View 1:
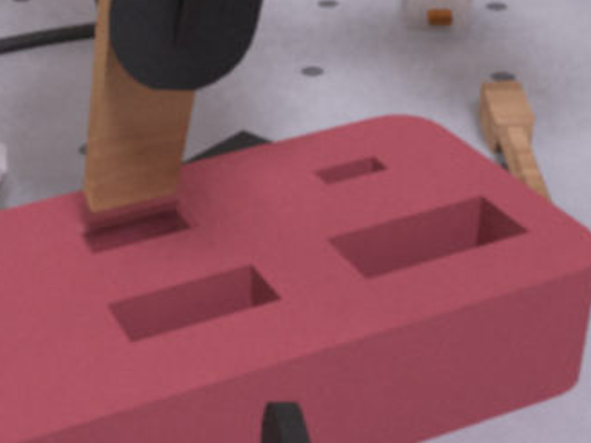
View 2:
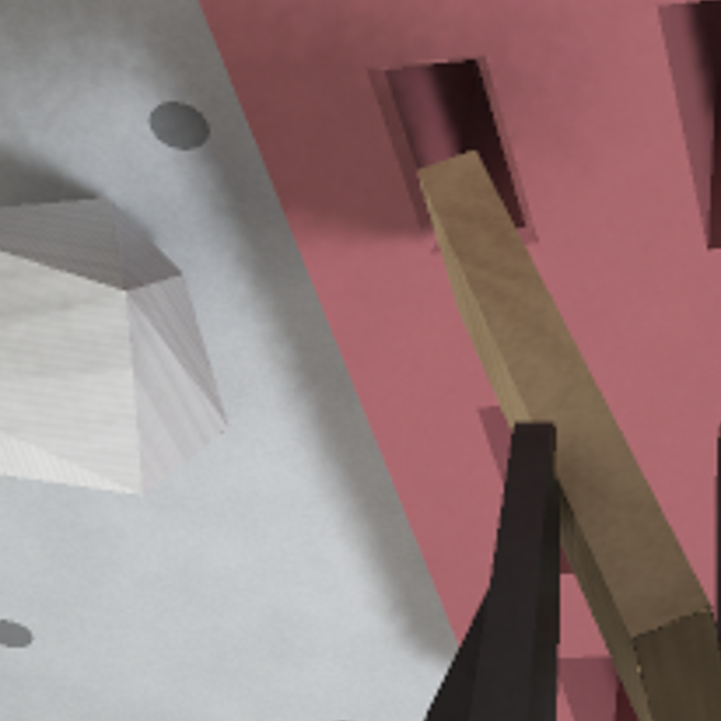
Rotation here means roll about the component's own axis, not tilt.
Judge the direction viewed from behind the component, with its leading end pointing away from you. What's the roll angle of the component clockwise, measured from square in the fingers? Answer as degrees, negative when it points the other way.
-9

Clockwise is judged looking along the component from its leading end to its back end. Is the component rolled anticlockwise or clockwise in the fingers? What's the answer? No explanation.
Clockwise
